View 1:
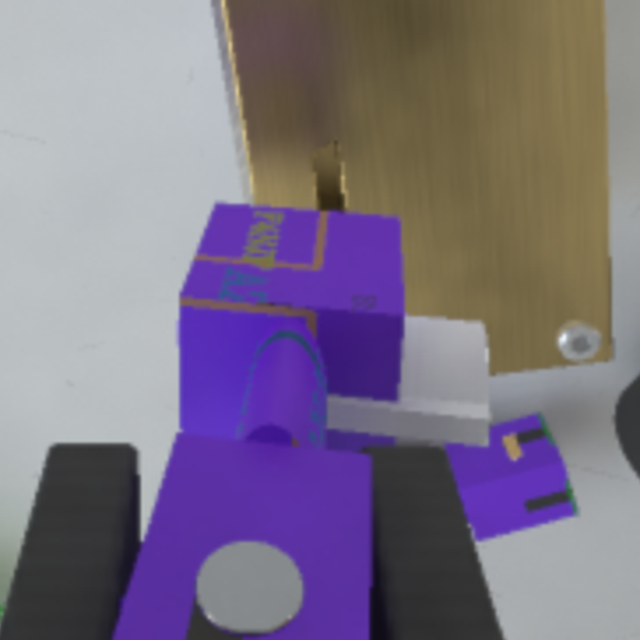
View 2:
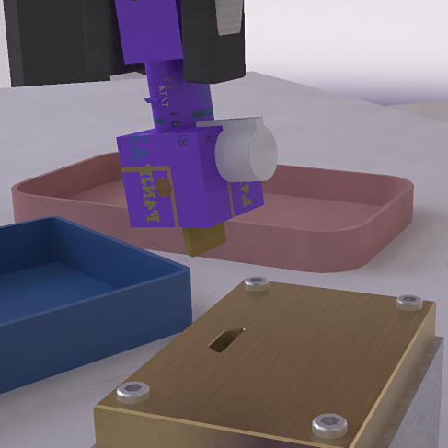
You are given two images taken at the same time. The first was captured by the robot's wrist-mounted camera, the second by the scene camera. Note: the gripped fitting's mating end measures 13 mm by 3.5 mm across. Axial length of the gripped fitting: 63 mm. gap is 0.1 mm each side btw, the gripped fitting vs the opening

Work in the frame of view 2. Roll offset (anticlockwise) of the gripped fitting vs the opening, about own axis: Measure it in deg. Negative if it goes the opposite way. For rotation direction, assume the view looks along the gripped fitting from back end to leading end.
-9
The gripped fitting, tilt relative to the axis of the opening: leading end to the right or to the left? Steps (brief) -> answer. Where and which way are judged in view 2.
Leading end at [203, 249]
30 mm back along its center line: [183, 109]
If it were straight, that would be at [199, 110]
The difference has a component of 16.0 px to the left
At about 4.9 px/mm, that's 16.0 / 4.9 = 3.3 mm
Its back end leans asin(3.3 / 30) = 6° that way, so its leading end points to the right
Answer: right
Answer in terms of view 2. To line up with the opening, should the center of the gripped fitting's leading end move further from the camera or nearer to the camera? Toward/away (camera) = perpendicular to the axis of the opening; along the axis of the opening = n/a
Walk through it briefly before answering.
View 2: leading end at [203, 249], opening at [224, 339]
View 1: leading end at [307, 260], opening at [329, 184]
Let g be the gap along the axis, d the offset away from view 2's camera, and s the offset to the right in view 2
s ≈ -3.9 mm
In view 2 it looks 19.3 mm out along the axis: 0.92 g + 0.4 d = 19.3
In view 1 it looks 8.3 mm out along the axis: 0.45 g - 0.83 d - 0.31 s = 8.3
Solving: g = 20.0 mm, d = 2.3 mm
Answer: nearer
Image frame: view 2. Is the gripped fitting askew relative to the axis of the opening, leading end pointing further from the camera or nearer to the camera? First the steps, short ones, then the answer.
Leading end at [203, 249]
30 mm back along its center line: [183, 109]
If it were straight, that would be at [199, 110]
The difference has a component of 2.5 px further from the camera
At about 0.83 px/mm, that's 2.5 / 0.83 = 3.0 mm
Its back end leans asin(3.0 / 30) = 6° that way, so its leading end points nearer to the camera
Answer: nearer
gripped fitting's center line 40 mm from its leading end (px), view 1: [270, 518]
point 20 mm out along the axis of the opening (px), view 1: [345, 259]
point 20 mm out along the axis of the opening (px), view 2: [222, 252]
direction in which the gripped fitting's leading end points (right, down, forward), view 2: [0.11, 0.97, 0.23]
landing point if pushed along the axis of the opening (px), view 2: [206, 335]
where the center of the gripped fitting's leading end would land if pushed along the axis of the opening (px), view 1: [296, 185]
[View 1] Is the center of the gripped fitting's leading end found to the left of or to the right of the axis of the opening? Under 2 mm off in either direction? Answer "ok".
left
